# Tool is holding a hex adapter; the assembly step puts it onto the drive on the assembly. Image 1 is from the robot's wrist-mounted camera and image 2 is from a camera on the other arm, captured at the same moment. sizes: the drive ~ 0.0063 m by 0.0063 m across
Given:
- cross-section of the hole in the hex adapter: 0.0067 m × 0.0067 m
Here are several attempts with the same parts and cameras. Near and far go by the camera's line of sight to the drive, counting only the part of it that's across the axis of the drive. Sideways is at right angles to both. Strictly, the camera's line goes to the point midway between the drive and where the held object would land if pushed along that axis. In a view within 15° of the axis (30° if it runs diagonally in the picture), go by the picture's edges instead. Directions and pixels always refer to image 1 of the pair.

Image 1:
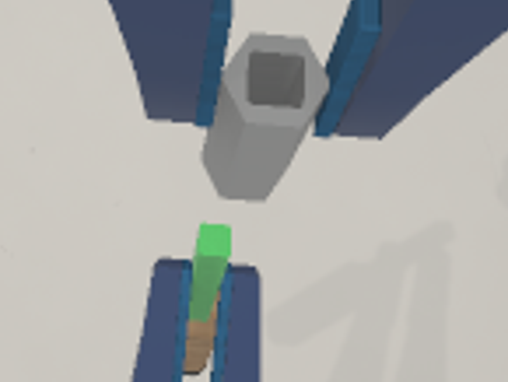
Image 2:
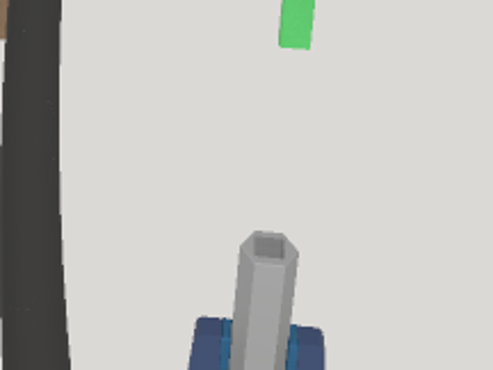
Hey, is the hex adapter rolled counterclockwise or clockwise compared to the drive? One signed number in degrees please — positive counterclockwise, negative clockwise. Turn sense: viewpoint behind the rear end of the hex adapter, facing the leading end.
0
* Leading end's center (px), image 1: [244, 163]
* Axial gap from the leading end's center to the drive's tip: 48.5 mm

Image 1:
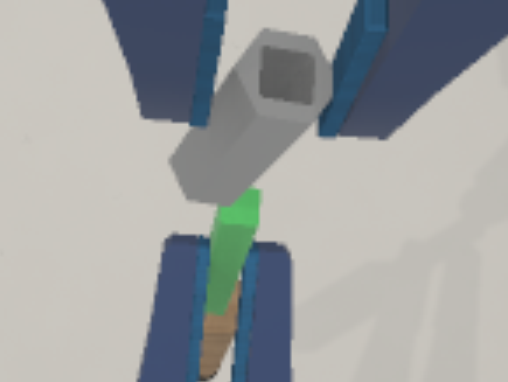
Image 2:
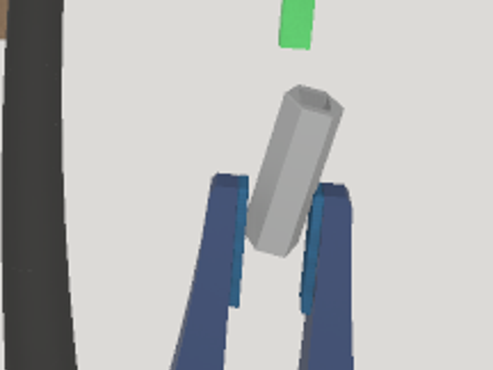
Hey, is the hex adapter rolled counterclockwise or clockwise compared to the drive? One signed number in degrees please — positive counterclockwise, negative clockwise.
0
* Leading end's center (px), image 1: [210, 168]
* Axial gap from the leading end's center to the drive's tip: 13.1 mm

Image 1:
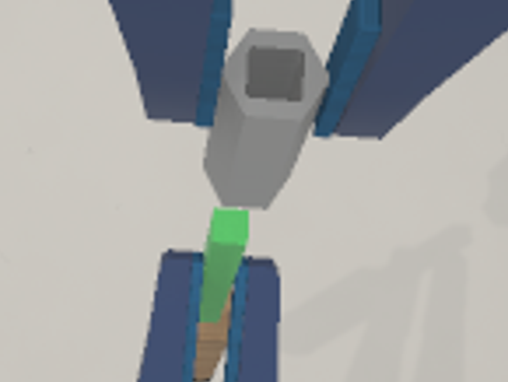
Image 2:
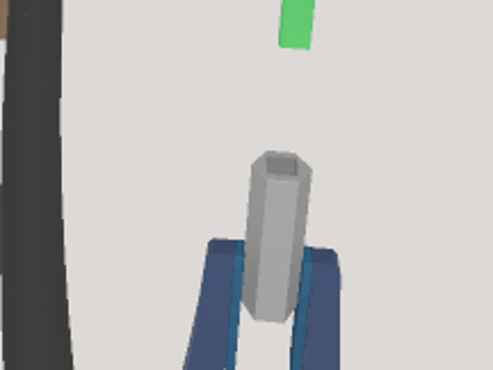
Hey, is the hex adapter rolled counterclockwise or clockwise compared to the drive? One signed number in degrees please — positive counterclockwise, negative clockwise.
0
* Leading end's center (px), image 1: [246, 171]
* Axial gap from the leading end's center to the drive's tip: 28.6 mm

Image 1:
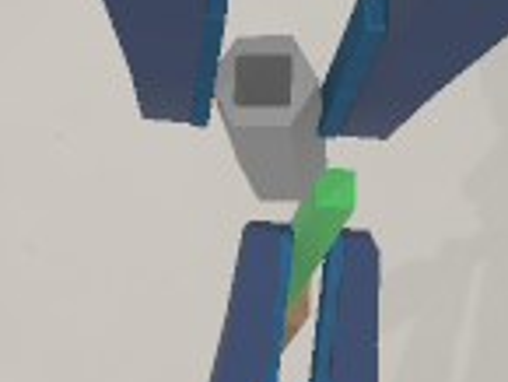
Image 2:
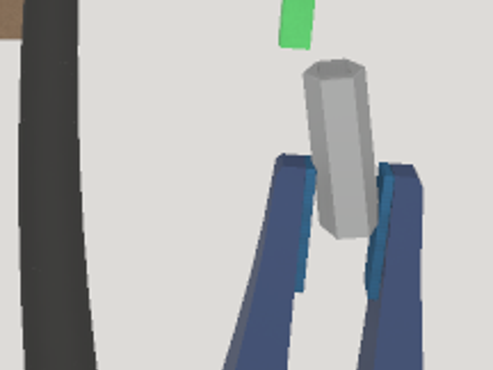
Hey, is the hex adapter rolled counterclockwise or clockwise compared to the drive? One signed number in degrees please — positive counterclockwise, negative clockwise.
0
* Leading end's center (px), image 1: [282, 164]
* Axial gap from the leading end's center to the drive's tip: 5.5 mm
